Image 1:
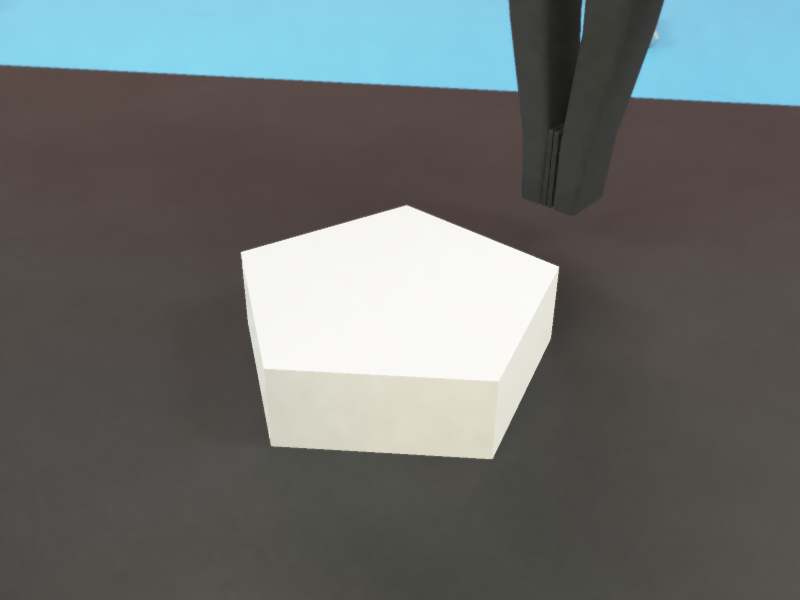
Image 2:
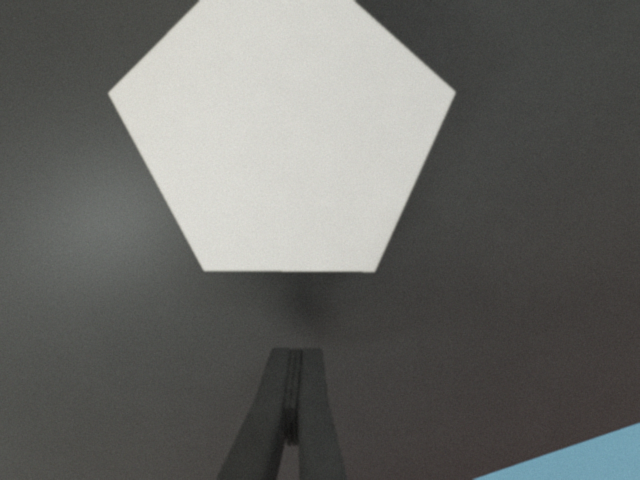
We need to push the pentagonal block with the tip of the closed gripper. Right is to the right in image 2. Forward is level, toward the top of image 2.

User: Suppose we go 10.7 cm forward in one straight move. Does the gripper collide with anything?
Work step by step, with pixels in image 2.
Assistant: Path of the gripper's tip: (297, 366) to (284, 12)
Height above the table: 1.6 cm to 1.6 cm
After 3.4 cm, a finger hits the pentagonal block at (295, 270).
Answer: Yes
